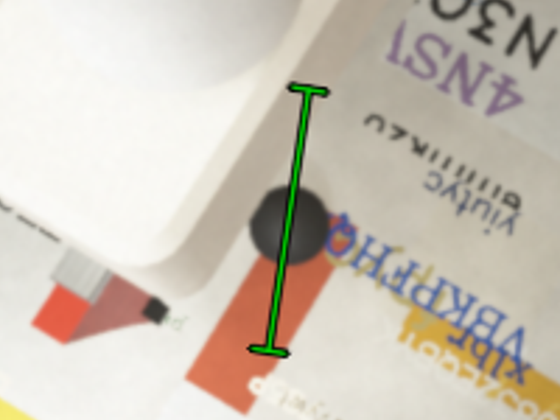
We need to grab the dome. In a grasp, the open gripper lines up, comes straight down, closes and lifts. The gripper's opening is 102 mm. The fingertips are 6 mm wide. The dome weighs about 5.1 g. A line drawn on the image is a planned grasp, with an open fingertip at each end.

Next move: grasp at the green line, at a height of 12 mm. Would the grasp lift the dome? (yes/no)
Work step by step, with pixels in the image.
Open fingertips: (268, 351) and (308, 89)
Way in: clear.
The fingers overlap it by 4 mm from their tips.
They meet a corner or a slope.
That's too steep for friction to hold.
Answer: no
